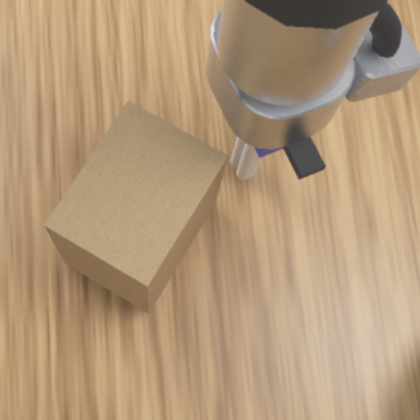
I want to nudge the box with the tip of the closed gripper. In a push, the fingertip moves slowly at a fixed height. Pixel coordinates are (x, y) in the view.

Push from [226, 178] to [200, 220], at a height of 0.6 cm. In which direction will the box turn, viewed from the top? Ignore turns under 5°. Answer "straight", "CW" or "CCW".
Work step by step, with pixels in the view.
In the view, it goes mostly down.
The center of mass is at [139, 214]. Projected to the push's height, it's at [140, 231].
The push's line passes right of the center of mass.
Pushing down, right of the center of mass, turns it clockwise.
Answer: CW
